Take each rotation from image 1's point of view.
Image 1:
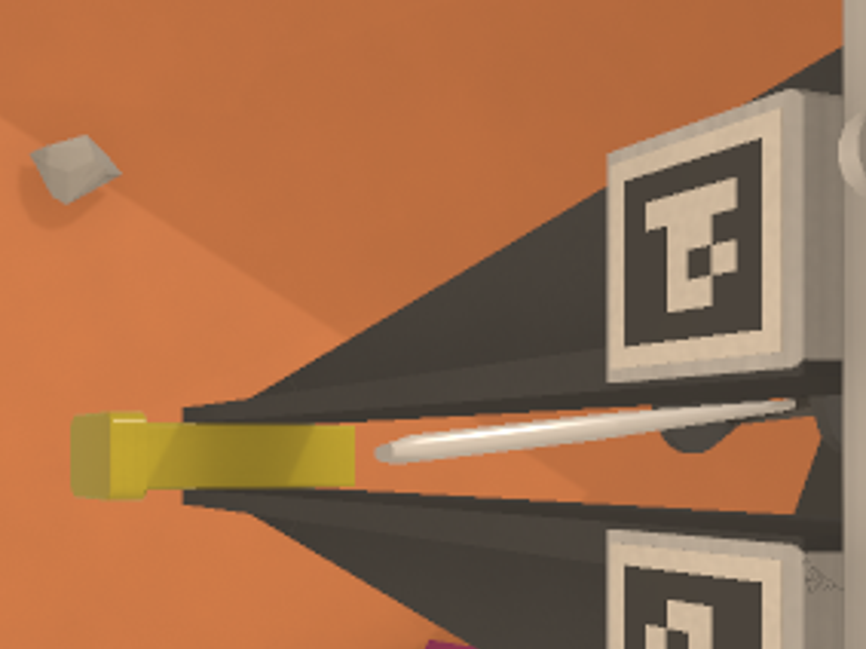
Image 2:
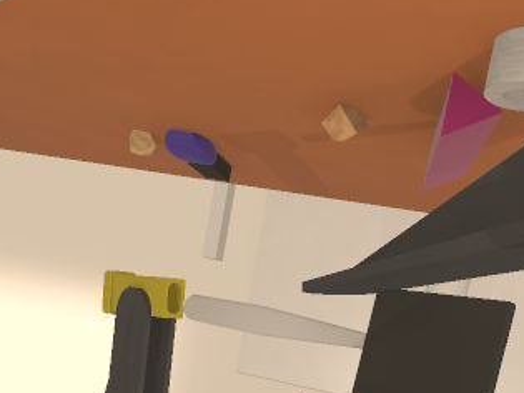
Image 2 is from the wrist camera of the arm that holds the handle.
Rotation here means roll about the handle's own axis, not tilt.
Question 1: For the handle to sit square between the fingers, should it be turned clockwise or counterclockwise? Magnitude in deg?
Clockwise, 10°
